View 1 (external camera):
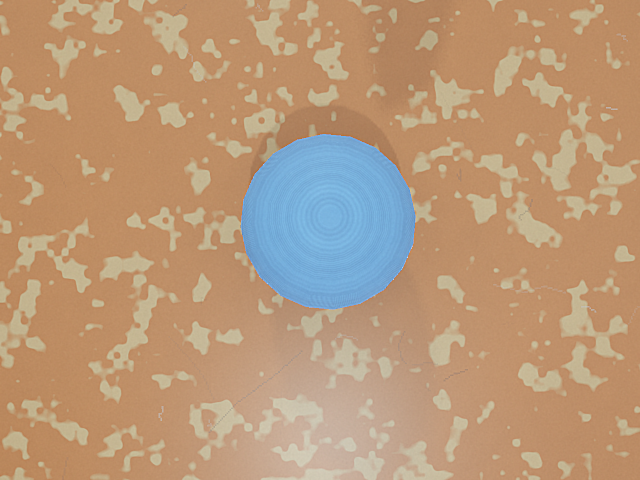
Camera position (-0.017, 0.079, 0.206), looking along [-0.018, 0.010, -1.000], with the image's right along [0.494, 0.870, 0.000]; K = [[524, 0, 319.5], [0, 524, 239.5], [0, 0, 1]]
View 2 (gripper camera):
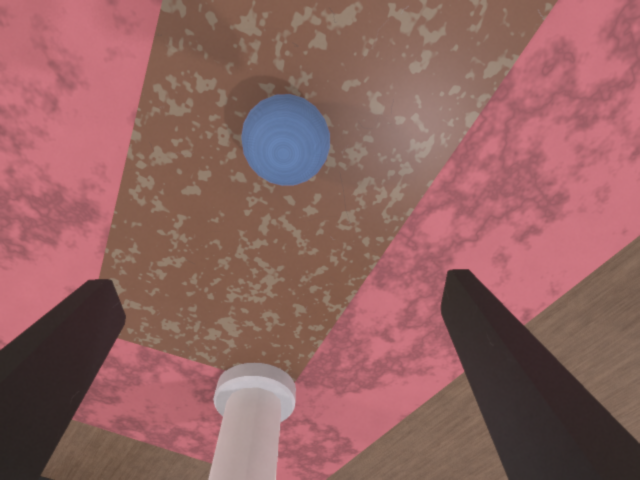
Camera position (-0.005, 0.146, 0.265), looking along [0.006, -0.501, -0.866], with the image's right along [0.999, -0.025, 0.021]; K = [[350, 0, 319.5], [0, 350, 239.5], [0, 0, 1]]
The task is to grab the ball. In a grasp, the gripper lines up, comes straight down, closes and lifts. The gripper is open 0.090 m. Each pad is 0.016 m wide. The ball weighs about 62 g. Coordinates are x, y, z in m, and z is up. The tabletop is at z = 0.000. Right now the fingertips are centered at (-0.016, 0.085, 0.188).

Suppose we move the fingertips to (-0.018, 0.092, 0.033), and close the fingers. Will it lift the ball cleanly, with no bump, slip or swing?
Yes.

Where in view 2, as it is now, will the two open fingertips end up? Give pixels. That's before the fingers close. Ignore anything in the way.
(225, 136) and (363, 132)

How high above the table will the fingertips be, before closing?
0.033 m
